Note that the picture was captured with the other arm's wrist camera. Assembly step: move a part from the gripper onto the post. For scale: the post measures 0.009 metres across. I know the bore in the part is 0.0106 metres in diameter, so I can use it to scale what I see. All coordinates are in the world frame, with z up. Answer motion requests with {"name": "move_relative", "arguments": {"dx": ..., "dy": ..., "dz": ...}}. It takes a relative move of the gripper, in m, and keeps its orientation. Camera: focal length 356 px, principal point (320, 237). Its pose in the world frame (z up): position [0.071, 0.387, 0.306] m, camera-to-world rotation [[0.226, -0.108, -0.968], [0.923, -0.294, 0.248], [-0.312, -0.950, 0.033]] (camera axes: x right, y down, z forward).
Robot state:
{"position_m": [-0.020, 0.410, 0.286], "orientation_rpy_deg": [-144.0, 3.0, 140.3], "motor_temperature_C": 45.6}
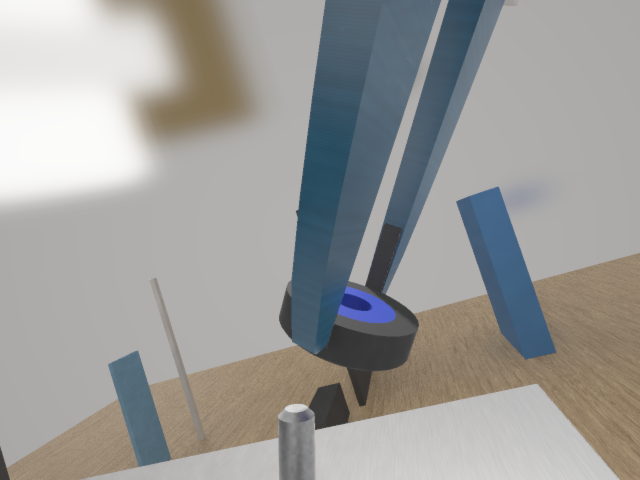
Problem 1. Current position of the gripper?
[-0.020, 0.410, 0.286]

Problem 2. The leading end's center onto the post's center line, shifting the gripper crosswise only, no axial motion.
{"name": "move_relative", "arguments": {"dx": 0.000, "dy": -0.012, "dz": 0.004}}

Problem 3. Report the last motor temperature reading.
45.6 C
